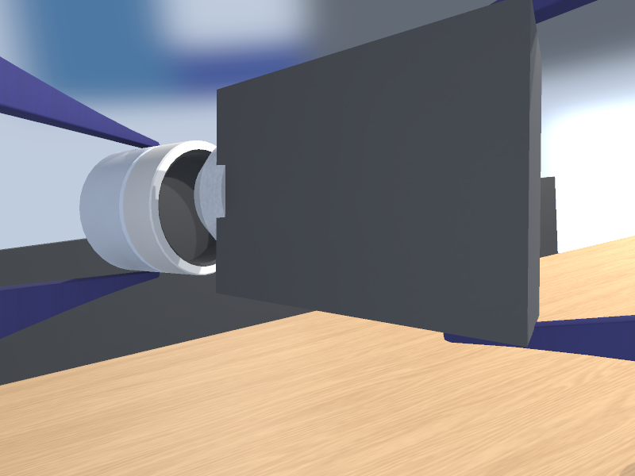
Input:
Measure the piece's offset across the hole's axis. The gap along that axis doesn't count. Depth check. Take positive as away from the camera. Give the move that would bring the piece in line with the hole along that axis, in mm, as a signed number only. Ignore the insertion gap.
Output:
+5
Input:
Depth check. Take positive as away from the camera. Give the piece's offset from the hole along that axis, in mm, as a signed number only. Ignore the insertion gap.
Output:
-5
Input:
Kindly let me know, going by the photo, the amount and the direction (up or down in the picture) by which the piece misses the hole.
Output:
Up, 3 mm
